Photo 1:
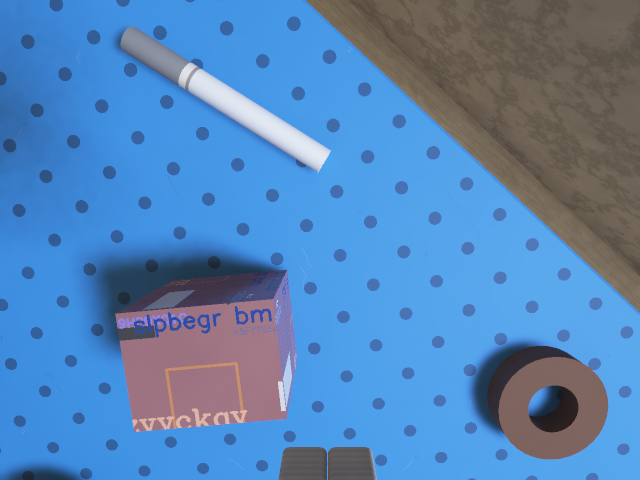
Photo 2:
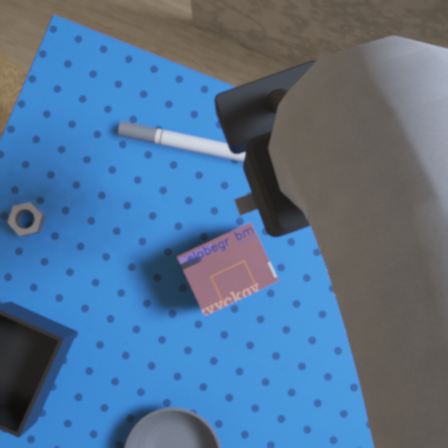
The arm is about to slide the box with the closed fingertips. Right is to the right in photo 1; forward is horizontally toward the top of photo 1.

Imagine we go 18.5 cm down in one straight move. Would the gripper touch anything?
No.
